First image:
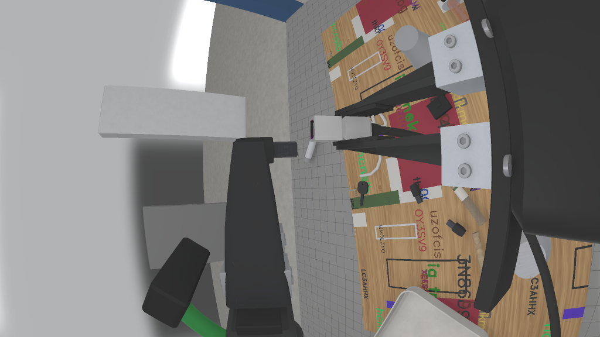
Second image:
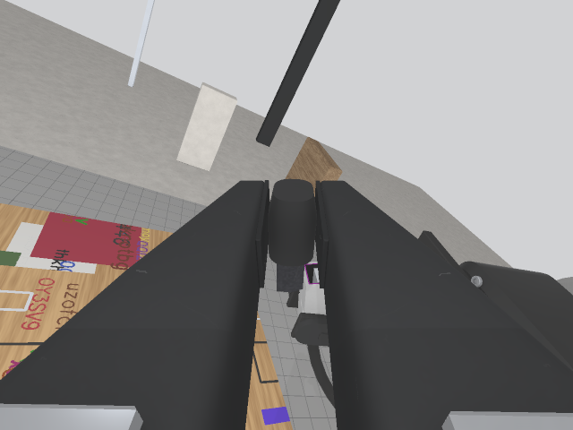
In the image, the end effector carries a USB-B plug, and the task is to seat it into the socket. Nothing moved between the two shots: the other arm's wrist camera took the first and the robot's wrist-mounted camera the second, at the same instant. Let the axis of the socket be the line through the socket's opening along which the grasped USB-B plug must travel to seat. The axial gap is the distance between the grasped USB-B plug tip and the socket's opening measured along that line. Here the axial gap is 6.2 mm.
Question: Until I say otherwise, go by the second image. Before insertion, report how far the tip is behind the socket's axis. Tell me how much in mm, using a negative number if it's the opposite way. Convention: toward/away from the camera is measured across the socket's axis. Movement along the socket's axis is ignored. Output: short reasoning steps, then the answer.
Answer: The second image: tip at (289, 281), socket at (319, 273)
The first image: tip at (296, 149), socket at (312, 129)
Let g be the gap along the axis, d the offset away from the second image's camera, and s the offset to the right in the second image
s ≈ -8.7 mm
In the second image it looks -3.6 mm out along the axis: 0.72 g + 0.69 d + 0.04 s = -3.6
In the first image it looks 10.3 mm across the axis (down is positive): -1.0 d + 0.09 s = 10.3
Solving: g = 6.1 mm, d = -11.1 mm
Final answer: -11.1
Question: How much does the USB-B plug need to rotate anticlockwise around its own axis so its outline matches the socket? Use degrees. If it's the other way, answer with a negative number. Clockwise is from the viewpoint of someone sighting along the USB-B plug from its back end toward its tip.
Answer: 8
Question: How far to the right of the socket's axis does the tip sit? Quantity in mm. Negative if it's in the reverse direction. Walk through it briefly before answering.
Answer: Tip at (289, 281), socket at (319, 273)
Gap along the axis ≈ 6.2 mm
Pushed straight in, it lands at (289, 296)
Its miss has a component of 27.9 px to the left
Scale that way ≈ 3.2 px/mm
Offset = 27.9 / 3.2 = 8.7 mm
Final answer: -8.7
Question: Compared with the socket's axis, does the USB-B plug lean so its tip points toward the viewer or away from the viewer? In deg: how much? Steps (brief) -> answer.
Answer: Tip at (289, 281)
30 mm back along its center line: (293, 191)
If it were straight, that would be at (293, 191)
The difference has a component of 0.2 px toward the viewer
At about 2.11 px/mm, that's 0.2 / 2.11 = 0.1 mm
Its back end leans asin(0.1 / 30) = 0° that way
Final answer: 0°
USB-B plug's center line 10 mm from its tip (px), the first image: (276, 149)
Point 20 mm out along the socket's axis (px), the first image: (269, 129)
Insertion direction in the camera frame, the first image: [0.98, -0.03, 0.18]
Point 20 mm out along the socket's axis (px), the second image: (324, 223)
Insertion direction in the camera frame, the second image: [-0.02, 0.83, 0.56]
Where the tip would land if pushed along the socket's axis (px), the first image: (308, 149)
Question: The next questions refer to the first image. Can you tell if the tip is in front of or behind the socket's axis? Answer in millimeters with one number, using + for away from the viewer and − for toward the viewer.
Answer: 10.1
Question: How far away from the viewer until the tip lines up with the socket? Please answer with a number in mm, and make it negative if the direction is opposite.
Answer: -10.1
